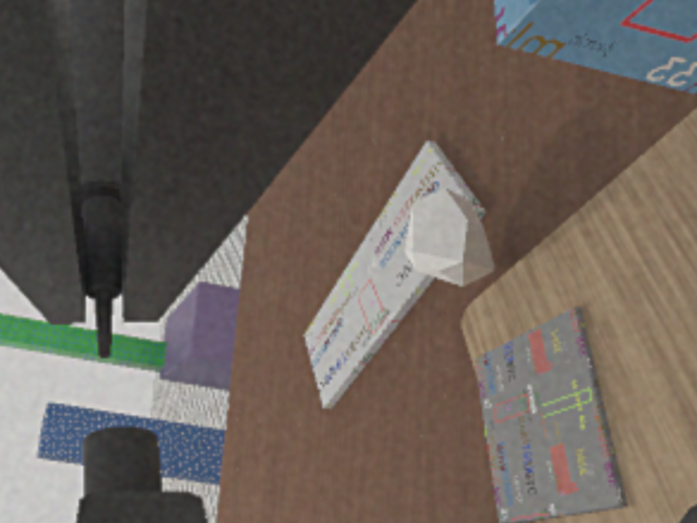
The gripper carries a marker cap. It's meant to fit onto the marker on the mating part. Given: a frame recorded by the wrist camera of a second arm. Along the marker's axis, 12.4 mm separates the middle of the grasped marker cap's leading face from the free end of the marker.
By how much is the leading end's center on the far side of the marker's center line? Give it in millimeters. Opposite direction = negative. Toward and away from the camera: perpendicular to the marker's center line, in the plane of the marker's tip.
+1.4
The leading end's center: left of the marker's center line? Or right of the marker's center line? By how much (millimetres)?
Right, 2.0 mm
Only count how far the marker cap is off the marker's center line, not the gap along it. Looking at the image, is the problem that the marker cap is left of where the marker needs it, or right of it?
It's right of it.
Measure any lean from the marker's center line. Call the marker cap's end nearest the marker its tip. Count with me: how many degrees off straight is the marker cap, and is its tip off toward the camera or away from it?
7.5 degrees, away from the camera.
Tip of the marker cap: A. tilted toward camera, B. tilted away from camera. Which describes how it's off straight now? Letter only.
B
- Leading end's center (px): x=120, y=438
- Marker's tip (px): x=104, y=355
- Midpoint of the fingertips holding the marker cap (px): x=130, y=500
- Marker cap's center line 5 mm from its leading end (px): x=122, y=472
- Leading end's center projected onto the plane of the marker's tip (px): x=118, y=358
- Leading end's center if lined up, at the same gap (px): x=106, y=437
